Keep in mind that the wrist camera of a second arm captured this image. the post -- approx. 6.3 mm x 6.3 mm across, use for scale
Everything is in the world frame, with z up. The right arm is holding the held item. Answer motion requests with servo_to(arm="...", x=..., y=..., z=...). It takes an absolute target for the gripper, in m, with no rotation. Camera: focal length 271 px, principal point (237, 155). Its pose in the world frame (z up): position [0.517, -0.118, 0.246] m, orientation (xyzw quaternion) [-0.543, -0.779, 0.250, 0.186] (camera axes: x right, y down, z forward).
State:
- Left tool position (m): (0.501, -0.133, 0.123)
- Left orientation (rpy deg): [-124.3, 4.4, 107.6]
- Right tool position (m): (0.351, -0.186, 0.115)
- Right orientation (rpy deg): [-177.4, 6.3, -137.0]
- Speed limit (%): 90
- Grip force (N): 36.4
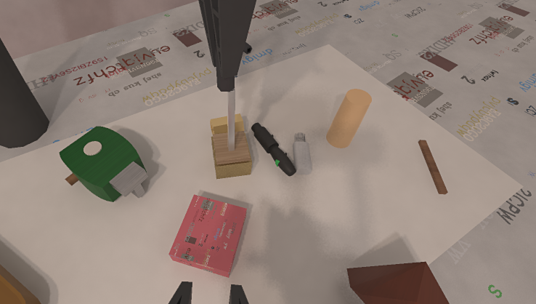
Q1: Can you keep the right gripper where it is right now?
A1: servo_to(arm="right", x=0.351, y=-0.186, z=0.115)

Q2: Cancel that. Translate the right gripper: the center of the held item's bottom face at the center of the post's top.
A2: servo_to(arm="right", x=0.349, y=-0.182, z=0.114)

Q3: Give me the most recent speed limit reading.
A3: 90%
